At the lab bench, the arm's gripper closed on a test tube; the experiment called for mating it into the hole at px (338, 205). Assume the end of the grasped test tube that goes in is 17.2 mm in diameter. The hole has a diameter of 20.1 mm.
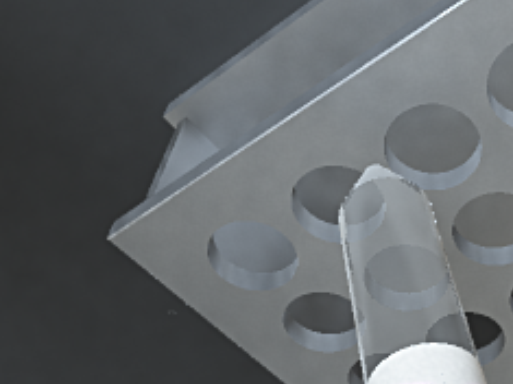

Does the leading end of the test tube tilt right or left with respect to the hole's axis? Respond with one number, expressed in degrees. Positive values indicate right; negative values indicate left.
-9.6

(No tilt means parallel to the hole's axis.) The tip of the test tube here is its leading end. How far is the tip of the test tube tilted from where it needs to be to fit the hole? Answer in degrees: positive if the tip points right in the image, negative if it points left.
-9.6°

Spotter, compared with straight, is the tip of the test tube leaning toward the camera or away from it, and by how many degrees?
Away from the camera, 3.6°

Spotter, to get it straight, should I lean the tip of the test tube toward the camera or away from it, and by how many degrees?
Toward the camera, 3.6°

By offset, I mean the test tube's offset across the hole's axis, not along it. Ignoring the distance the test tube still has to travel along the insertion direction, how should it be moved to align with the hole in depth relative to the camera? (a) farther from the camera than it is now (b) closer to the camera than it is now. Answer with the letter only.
a

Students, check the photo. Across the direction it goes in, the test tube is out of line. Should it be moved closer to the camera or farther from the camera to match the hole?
Farther
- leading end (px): (375, 174)
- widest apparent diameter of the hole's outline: 95 px
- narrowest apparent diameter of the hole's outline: 76 px
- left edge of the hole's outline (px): (291, 198)
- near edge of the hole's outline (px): (342, 166)
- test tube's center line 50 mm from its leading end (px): (415, 343)
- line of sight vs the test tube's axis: 31.4°

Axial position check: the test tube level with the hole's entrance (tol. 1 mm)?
no
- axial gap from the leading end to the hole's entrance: 8.6 mm
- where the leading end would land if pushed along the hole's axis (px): (377, 150)
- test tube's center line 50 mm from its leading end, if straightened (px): (358, 355)
